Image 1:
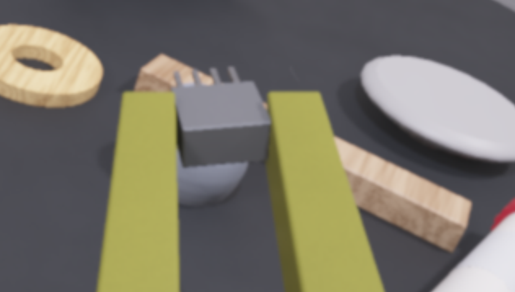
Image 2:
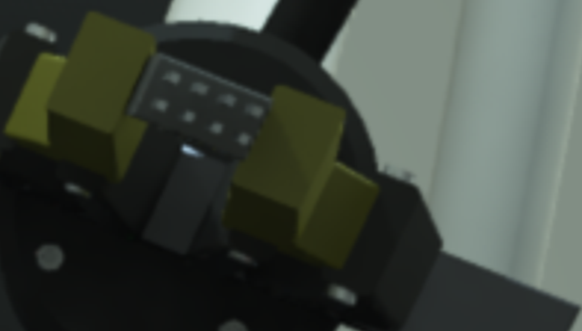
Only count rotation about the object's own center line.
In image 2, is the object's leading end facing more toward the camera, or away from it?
toward
